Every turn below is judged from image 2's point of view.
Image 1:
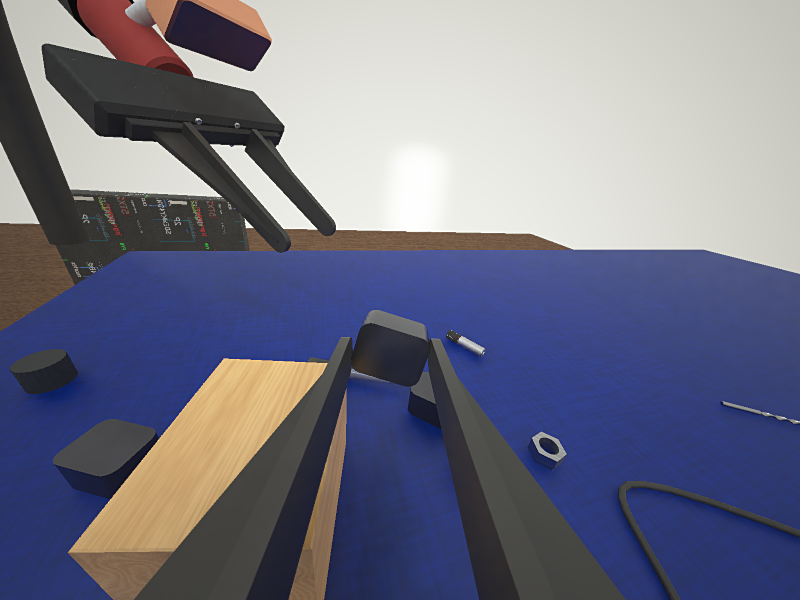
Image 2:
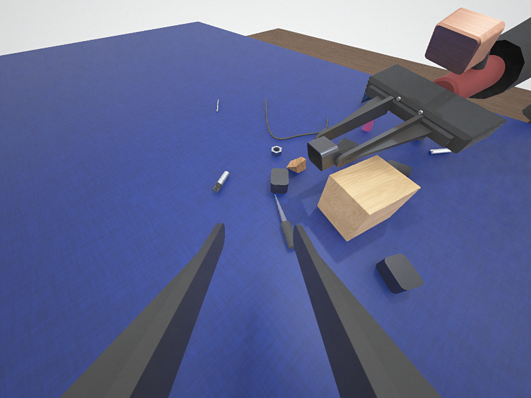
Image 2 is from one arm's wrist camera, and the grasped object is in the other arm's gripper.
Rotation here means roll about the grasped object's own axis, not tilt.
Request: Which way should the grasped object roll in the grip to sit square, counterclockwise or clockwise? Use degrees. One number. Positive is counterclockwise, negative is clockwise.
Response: -16
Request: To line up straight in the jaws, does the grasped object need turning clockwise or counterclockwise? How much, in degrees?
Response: clockwise, 16°
